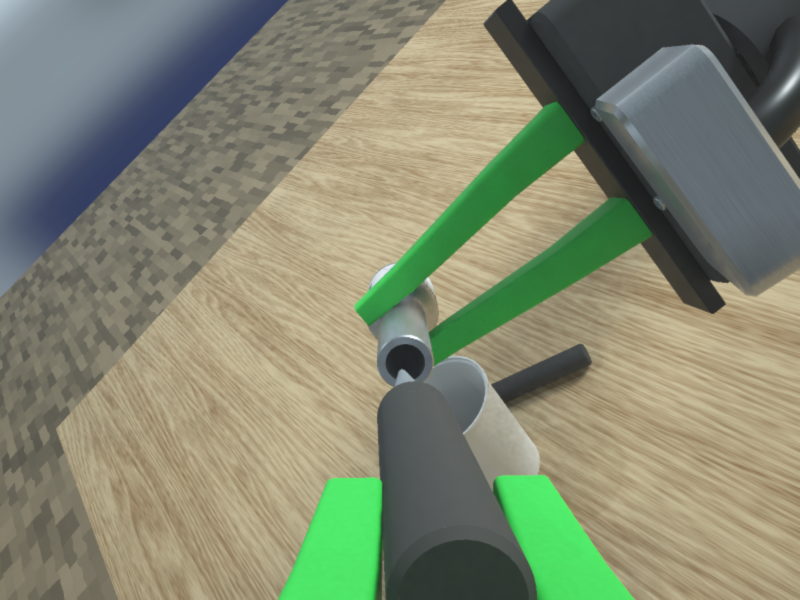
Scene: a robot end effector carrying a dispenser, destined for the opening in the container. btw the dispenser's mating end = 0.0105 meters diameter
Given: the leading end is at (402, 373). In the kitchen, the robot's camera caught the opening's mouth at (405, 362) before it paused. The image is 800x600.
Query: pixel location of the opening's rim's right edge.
(425, 361)
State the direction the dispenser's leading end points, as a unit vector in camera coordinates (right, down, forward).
[-0.04, -0.08, 1.00]
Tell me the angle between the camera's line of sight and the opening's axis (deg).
18
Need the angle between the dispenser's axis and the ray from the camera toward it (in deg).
11
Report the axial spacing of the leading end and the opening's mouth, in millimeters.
7
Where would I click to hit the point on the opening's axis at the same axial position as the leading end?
(405, 371)
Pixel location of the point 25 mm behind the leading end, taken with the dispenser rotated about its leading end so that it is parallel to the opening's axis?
(403, 409)
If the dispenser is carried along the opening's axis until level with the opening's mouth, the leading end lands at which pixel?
(401, 364)
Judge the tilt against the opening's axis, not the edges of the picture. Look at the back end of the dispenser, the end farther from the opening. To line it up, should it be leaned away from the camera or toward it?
Away
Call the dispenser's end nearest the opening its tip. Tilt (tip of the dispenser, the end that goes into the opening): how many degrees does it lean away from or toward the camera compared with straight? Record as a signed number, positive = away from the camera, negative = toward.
9°
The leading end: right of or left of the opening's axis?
Left
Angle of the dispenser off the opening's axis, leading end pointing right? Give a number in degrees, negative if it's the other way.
-2
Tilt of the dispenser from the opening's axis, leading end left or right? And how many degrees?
2° left
